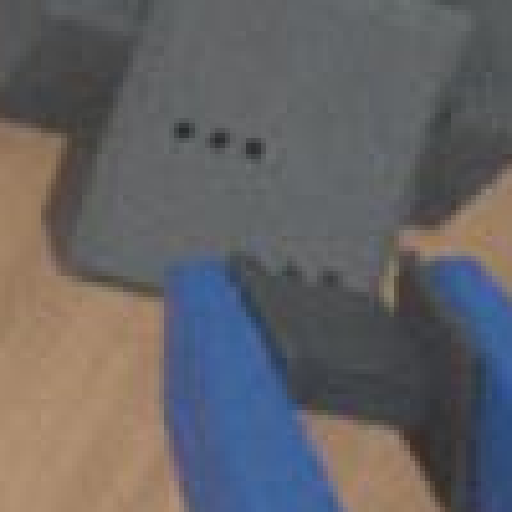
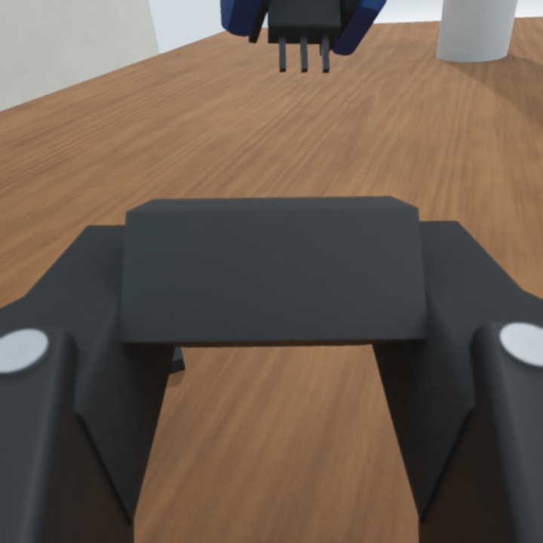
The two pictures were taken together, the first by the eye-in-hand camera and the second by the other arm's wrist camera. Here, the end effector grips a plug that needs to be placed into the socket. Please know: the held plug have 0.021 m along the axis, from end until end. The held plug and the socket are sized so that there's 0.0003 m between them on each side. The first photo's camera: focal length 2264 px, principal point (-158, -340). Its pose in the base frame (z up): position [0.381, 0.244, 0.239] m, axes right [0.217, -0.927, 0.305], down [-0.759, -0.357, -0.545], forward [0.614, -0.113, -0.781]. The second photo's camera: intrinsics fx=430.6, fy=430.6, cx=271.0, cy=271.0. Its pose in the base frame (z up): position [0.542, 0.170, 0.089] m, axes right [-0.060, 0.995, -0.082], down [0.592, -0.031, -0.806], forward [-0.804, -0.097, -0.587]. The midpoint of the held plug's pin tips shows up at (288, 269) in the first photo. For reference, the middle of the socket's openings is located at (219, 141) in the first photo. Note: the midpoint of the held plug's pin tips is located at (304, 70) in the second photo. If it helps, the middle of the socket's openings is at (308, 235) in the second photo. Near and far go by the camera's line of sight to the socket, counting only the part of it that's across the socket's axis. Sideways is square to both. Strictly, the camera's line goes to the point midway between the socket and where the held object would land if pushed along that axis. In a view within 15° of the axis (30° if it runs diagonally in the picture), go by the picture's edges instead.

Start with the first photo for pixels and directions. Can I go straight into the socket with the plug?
Not yet. Roll the plug 3 degrees clockwise, as seen from its tail end. Then guide it straight in.
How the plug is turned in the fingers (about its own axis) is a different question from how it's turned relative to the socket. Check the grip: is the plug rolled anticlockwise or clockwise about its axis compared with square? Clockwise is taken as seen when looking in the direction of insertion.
clockwise
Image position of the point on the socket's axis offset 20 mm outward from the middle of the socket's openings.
(268, 232)
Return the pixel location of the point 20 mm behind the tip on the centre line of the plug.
(353, 390)
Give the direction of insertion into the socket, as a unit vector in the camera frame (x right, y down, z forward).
[-0.05, -0.19, 0.98]
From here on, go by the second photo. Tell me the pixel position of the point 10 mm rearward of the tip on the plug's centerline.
(302, 16)
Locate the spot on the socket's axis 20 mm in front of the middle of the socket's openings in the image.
(305, 113)
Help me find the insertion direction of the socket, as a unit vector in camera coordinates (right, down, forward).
[0.01, 0.98, -0.19]
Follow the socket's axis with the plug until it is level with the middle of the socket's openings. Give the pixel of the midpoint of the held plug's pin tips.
(309, 235)
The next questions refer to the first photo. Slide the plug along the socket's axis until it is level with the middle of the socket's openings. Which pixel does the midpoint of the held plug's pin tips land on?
(219, 140)
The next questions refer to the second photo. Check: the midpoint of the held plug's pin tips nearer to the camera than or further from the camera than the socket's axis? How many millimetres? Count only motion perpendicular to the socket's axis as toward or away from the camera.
nearer, 0.1 mm
